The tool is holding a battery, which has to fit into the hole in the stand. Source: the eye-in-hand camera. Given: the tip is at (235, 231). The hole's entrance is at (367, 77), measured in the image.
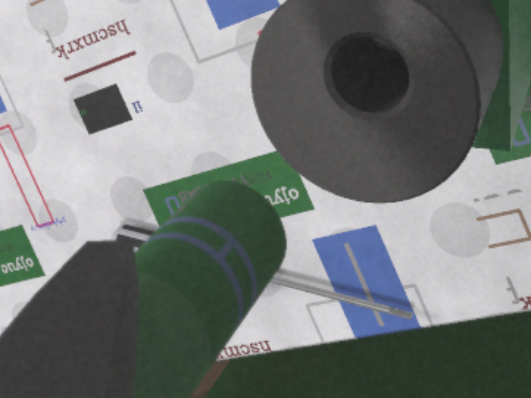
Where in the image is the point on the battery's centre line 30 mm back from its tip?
(140, 344)

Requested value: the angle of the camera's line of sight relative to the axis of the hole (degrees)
25°

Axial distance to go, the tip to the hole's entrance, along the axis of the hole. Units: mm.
79.3 mm

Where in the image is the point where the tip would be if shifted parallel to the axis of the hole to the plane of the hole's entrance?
(367, 74)

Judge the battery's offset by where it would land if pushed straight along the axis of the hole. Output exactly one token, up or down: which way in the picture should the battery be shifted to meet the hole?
down

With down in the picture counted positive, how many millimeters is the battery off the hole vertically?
-0.8 mm
